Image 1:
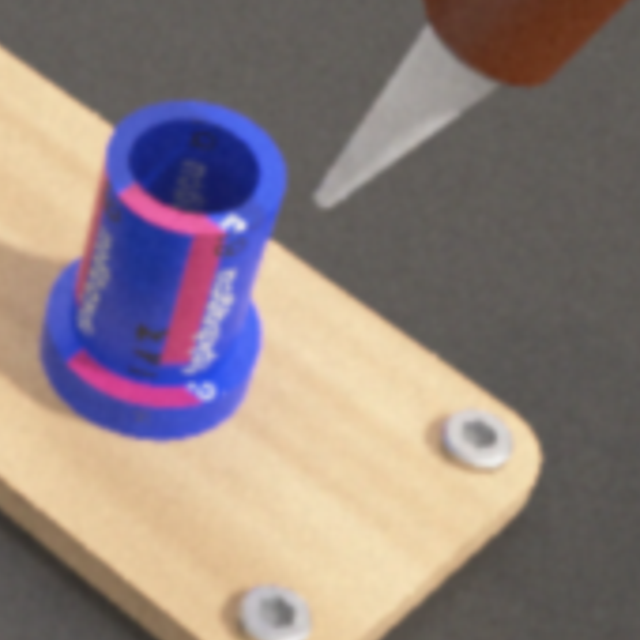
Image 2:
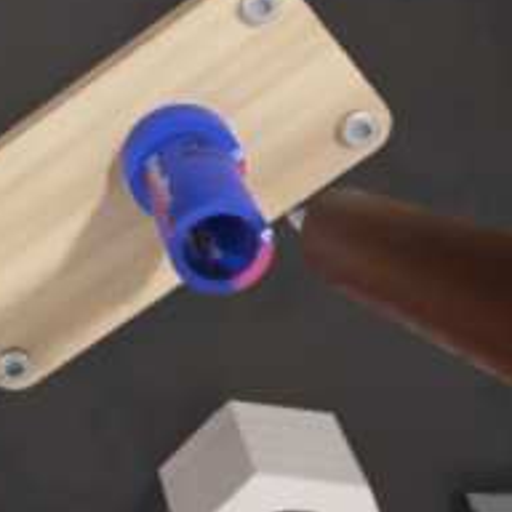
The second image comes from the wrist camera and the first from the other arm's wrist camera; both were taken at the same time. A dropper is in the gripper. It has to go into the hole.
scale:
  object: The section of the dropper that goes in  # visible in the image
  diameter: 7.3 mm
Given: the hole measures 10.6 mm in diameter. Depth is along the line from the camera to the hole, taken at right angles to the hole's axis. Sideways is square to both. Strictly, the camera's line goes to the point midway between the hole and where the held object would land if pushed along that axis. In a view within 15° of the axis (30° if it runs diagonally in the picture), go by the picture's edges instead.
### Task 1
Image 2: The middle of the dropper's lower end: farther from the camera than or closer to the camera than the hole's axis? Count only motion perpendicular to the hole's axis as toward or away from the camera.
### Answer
Closer

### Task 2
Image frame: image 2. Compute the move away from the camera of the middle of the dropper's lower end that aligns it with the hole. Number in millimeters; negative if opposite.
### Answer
3
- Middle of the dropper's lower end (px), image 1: (322, 200)
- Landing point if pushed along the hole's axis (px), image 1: (311, 236)
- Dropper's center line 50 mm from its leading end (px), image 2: (471, 289)

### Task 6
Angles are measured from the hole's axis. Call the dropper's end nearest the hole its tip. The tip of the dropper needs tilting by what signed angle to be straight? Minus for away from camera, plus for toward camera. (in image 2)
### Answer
+22°
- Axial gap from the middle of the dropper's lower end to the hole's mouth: 4 mm
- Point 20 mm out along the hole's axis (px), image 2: (264, 342)
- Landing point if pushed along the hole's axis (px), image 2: (281, 197)

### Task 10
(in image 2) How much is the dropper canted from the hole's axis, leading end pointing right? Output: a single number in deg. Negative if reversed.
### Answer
-11

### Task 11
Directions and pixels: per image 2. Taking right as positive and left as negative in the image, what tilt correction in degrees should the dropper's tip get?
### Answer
11°
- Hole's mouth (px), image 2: (220, 247)
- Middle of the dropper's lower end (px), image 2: (292, 214)
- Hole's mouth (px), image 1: (194, 166)

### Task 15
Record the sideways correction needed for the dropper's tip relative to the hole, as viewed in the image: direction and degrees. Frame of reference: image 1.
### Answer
Right, 22°

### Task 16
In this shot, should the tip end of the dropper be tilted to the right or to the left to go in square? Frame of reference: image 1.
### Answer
It should be tilted to the right.
